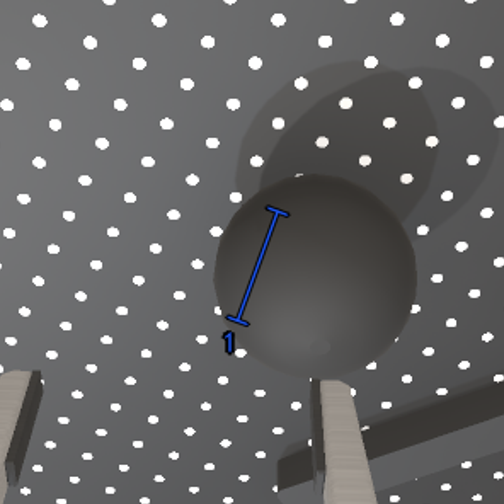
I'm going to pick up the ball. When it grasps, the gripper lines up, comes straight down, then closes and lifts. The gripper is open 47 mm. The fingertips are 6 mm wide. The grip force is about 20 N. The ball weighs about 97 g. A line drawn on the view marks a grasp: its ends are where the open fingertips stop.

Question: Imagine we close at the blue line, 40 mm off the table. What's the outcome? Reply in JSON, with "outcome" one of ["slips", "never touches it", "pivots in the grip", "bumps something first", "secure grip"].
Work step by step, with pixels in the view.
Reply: Open fingertips: (237, 320) and (277, 211)
Way in: a finger hits the ball at (244, 348).
Answer: {"outcome": "bumps something first"}
